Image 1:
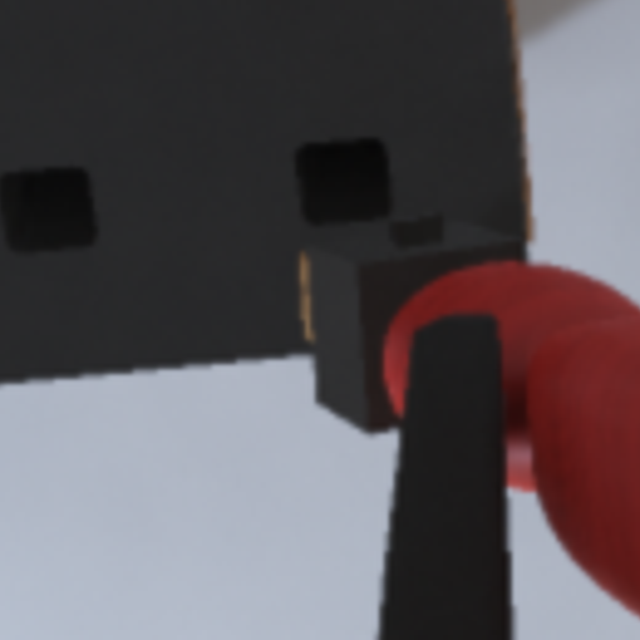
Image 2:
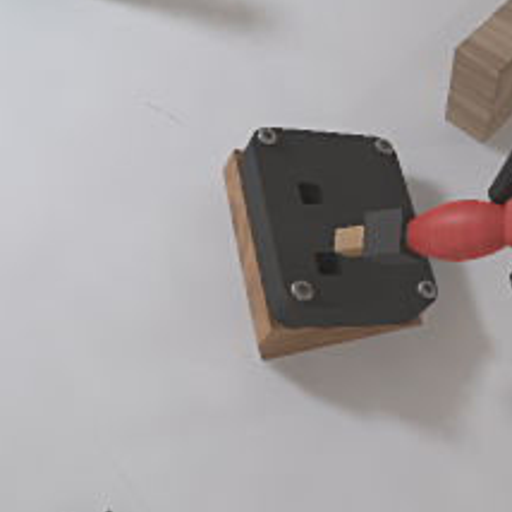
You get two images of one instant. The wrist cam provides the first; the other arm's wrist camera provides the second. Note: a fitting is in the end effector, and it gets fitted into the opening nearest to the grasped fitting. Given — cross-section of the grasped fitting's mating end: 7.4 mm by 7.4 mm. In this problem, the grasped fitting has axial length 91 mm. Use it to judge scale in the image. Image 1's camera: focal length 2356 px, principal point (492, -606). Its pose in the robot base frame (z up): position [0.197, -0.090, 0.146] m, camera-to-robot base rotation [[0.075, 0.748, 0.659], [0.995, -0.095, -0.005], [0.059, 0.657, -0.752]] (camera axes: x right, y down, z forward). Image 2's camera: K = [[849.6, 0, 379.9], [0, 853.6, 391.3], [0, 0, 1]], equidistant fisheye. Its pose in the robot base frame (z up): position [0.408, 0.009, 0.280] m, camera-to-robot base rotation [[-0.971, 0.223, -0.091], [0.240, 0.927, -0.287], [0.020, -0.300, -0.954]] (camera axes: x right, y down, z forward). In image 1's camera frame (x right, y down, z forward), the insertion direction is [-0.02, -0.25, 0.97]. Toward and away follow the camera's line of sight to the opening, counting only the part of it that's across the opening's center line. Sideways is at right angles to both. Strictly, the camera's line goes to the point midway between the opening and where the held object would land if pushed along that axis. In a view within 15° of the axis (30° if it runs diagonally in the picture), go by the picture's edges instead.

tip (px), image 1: (342, 289)
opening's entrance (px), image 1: (344, 181)
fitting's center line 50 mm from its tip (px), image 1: (568, 390)
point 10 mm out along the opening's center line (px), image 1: (339, 248)
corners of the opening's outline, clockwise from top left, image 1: (292, 145), (385, 136), (395, 218), (303, 227)
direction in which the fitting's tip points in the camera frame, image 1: [-0.36, 0.21, 0.91]
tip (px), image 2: (342, 242)
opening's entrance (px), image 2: (328, 263)
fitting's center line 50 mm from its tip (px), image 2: (483, 228)
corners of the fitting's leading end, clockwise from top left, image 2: (335, 228), (350, 234), (348, 257), (333, 251)
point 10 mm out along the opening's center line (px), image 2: (341, 247)
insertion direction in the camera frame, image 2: [-0.45, 0.37, 0.81]
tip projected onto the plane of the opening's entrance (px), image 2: (324, 264)
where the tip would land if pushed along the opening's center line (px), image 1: (349, 196)
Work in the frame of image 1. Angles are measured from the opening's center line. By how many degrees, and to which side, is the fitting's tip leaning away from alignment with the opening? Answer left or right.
18 degrees, left
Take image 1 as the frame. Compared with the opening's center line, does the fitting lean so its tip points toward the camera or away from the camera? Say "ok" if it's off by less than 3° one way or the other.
away
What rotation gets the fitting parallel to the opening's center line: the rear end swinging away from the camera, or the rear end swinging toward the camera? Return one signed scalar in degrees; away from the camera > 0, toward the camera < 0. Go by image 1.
29
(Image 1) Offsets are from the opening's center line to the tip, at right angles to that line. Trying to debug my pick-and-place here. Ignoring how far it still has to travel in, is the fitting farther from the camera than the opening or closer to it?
Farther
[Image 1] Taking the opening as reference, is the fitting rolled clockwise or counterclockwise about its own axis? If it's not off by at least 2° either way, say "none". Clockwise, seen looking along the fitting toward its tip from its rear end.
clockwise
